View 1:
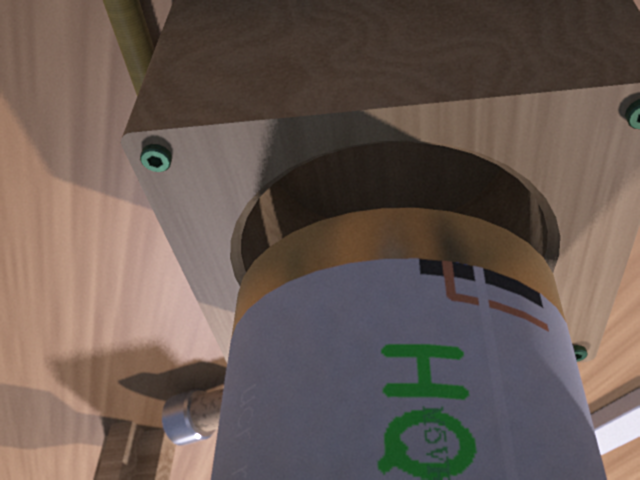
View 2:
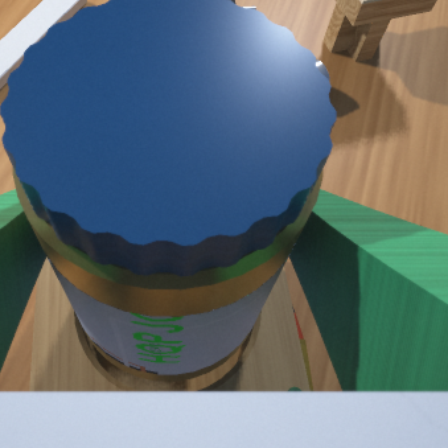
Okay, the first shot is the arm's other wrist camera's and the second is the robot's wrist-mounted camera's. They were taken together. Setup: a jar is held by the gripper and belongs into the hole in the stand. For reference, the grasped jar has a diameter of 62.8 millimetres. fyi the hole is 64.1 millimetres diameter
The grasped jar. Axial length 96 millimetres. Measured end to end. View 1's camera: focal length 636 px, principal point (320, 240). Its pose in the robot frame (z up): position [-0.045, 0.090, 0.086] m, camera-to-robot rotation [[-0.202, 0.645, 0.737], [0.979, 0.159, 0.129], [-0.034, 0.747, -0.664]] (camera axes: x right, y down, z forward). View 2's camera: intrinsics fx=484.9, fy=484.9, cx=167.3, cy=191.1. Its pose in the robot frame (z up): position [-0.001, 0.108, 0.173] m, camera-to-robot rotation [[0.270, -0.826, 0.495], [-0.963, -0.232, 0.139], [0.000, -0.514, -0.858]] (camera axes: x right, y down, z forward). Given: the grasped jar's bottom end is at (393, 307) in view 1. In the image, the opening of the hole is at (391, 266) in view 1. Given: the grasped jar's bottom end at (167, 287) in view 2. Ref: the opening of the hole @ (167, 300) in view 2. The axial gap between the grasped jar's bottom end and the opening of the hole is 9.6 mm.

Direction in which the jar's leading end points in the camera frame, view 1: [0.03, -0.76, 0.65]
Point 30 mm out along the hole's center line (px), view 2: (167, 269)
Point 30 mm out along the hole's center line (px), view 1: (398, 396)

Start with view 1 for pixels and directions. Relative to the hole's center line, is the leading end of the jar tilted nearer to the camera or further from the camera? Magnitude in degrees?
1° nearer
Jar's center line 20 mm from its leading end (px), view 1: (398, 398)

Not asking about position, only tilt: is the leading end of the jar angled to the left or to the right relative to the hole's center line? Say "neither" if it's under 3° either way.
neither
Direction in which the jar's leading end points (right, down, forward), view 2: [0.00, 0.53, 0.85]
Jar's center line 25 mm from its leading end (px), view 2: (167, 258)
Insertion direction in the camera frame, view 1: [0.03, -0.75, 0.66]

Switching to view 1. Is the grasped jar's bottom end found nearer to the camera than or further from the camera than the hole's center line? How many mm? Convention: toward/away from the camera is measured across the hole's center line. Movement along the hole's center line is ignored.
1 mm further

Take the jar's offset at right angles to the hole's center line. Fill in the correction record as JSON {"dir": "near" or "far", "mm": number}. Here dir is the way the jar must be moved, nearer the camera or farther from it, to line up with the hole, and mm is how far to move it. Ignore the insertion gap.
{"dir": "near", "mm": 1}
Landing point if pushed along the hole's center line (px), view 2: (167, 296)
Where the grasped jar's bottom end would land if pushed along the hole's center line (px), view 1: (391, 270)

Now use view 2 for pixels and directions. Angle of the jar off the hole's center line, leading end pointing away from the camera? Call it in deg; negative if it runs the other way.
-1

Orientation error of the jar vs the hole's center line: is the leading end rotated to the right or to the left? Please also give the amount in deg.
0°
